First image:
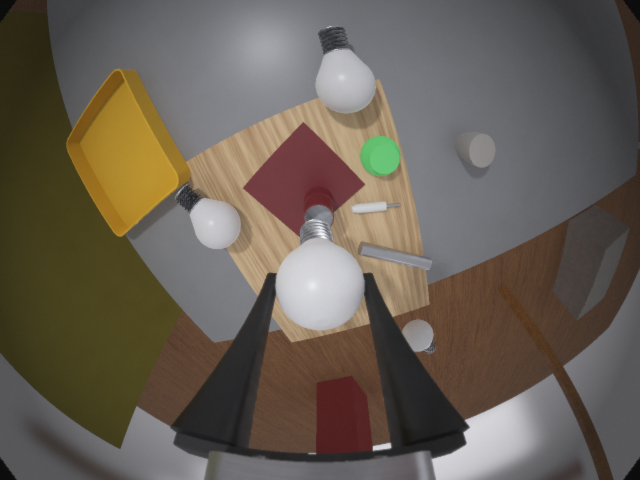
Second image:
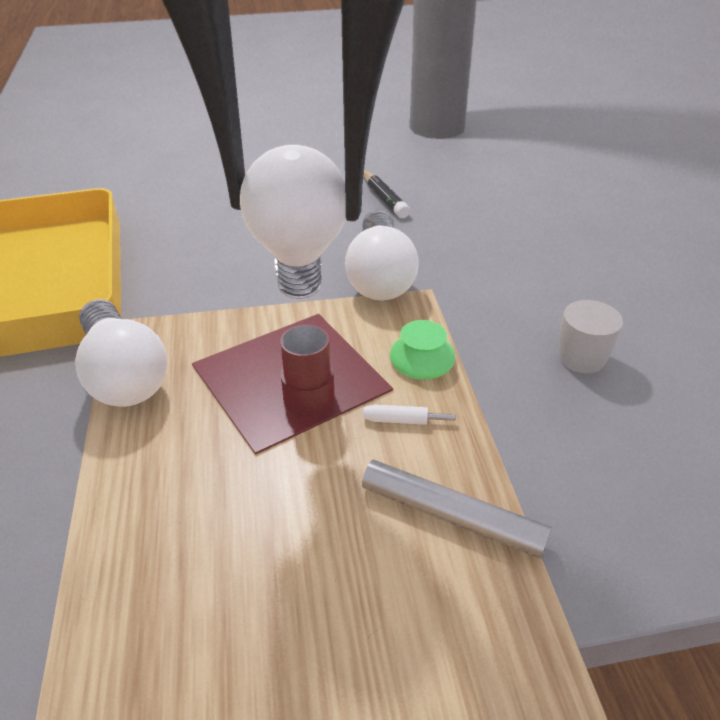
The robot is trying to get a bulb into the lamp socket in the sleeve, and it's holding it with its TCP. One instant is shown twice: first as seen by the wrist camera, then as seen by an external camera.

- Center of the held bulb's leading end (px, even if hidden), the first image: [315, 231]
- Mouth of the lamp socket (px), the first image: [318, 218]
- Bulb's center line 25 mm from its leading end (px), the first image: [317, 251]
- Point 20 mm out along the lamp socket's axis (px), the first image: [318, 227]
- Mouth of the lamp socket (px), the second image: [304, 339]
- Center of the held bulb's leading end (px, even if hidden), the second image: [299, 284]
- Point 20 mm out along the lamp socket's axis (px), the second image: [302, 313]
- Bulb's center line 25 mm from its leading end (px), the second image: [297, 251]
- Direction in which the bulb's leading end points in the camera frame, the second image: [-0.02, 0.64, 0.77]
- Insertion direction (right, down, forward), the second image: [0.00, 0.75, 0.66]
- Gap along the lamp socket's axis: 37 mm
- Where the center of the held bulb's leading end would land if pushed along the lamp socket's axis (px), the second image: [303, 333]
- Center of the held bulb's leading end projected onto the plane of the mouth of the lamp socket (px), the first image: [316, 213]

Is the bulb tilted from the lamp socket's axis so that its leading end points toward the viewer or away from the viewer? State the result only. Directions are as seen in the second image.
Away

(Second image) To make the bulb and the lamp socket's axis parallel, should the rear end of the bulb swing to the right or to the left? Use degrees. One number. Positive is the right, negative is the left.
-1

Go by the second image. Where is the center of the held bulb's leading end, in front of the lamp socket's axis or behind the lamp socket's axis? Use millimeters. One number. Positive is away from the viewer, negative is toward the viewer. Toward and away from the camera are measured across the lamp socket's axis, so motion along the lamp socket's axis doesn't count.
+6

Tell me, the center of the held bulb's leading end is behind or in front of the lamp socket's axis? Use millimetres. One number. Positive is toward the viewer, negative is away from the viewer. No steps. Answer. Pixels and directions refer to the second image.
-6
